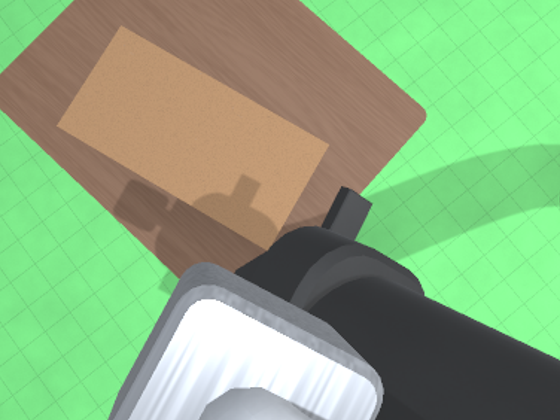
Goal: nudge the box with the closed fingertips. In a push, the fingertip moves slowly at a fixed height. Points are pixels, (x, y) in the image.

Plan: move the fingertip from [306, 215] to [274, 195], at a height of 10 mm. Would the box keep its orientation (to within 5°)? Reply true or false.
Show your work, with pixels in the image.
In the image, it goes mostly left.
The center of mass is at [199, 145]. Projected to the push's height, it's at [203, 152].
The push's line passes through the center of mass.
Pushing left, through the center of mass, slides it with almost no turn.
Answer: true
